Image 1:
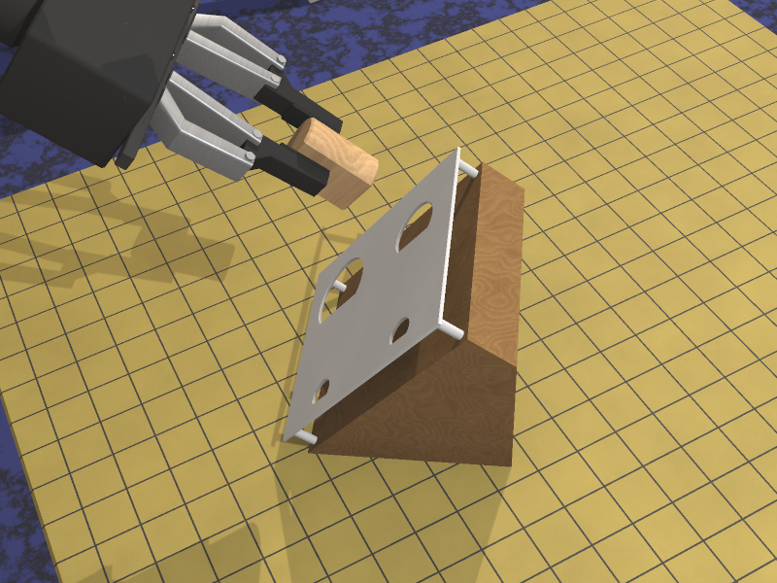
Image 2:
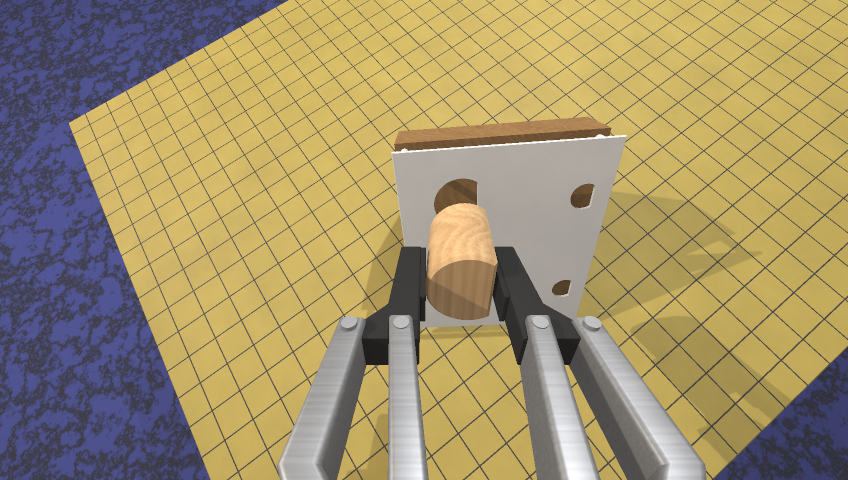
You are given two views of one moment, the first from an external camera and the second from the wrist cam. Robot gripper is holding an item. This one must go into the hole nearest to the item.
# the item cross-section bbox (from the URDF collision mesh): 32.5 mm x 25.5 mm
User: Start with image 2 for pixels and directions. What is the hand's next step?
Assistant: Swing the item's rear end 2.3° to the right, pivoting on its leading end. Turn it 4.4° anticlockwise, as seen from its rear end. Shift the item 1.8 mm to the right and 4.2 mm further from the camera. Then push it straight in.
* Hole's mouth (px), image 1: (413, 228)
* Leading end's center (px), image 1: (361, 186)
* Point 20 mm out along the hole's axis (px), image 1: (383, 210)
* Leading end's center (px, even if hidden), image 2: (463, 232)
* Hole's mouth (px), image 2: (461, 204)
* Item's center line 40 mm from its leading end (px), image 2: (468, 288)
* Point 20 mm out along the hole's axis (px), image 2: (464, 221)
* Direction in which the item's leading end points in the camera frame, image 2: [0.05, -0.55, 0.83]
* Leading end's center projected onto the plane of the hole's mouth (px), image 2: (457, 198)
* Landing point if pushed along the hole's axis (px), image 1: (418, 221)
